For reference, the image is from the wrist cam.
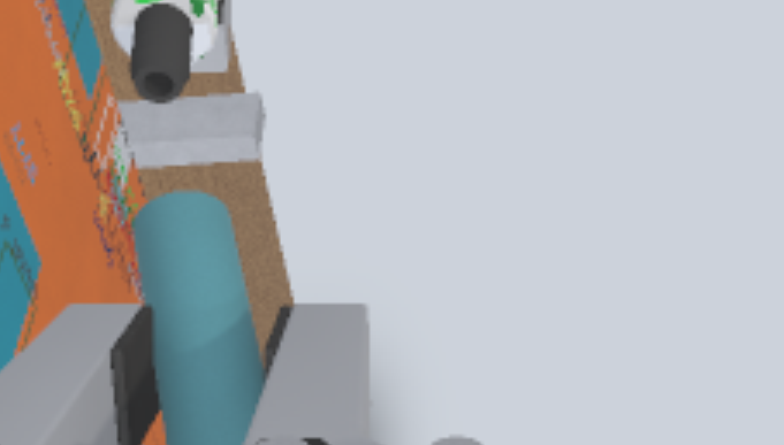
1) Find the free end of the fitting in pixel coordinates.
(158, 84)
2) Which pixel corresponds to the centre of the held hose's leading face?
(181, 223)
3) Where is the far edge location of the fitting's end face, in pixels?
(157, 103)
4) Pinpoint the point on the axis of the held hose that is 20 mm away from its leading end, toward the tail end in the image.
(203, 339)
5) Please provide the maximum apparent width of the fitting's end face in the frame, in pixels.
48
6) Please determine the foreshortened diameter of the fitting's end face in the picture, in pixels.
38
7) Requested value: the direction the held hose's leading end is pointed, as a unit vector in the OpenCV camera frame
[-0.24, -0.79, 0.56]
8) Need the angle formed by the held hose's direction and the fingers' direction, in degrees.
37
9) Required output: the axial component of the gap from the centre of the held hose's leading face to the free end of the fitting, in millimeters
27.4
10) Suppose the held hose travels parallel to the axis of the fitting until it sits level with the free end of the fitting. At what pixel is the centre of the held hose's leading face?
(190, 99)
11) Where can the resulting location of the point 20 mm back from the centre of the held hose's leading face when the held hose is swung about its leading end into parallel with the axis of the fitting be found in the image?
(174, 331)
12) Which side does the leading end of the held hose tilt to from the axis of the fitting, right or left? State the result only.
left
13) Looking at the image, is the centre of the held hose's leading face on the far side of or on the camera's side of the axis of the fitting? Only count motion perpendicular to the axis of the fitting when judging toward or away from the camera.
far side
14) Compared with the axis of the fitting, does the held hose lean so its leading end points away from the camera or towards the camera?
towards
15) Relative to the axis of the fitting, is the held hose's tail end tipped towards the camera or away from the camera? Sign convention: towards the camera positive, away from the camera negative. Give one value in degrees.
-4
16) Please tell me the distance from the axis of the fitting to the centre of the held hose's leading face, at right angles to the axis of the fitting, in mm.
5.1
